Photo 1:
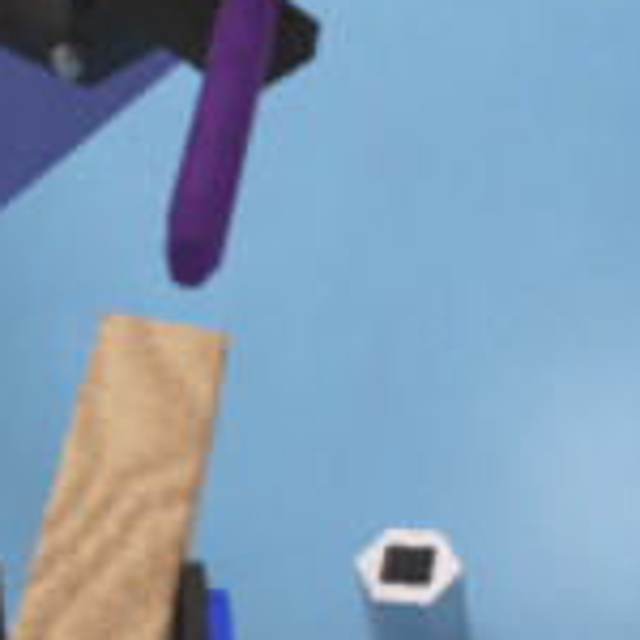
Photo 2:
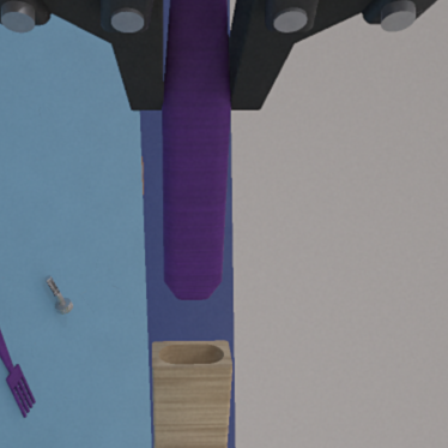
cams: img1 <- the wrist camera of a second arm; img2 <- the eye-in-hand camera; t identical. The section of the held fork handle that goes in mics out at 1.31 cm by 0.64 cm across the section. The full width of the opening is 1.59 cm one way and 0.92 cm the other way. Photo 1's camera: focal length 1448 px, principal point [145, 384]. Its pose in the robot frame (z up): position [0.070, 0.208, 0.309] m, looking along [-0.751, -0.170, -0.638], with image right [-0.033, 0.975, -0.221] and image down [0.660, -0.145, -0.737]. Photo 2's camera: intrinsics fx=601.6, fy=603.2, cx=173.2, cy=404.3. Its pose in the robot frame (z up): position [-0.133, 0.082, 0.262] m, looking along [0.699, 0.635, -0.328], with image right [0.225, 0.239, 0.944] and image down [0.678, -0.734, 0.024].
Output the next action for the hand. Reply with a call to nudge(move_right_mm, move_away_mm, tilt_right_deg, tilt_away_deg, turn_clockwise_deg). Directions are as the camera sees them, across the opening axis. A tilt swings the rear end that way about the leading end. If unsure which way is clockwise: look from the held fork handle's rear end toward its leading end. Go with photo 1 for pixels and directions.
nudge(0.0, 0.0, 0, 0, 0)
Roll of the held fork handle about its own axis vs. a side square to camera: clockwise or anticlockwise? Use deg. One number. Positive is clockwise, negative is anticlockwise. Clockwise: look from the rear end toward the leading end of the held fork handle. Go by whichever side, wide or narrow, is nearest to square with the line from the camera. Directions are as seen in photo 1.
5
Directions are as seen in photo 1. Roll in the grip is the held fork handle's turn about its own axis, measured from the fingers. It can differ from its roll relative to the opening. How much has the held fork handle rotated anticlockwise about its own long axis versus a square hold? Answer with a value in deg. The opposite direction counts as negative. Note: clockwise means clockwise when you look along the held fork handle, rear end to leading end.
0
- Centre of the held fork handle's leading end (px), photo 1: [188, 265]
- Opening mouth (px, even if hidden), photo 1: [160, 380]
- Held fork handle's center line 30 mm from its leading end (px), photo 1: [235, 73]
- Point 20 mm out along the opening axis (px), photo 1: [196, 232]
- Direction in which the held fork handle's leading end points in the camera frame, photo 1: [-0.20, 0.79, -0.57]
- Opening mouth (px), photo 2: [191, 354]
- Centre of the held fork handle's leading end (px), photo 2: [192, 296]
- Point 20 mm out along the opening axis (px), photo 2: [192, 277]
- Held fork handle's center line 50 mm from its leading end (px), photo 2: [197, 40]
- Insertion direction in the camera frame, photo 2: [0.00, 0.80, 0.59]
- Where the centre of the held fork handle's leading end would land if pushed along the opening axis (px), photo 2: [191, 354]
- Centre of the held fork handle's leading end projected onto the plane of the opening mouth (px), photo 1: [160, 380]
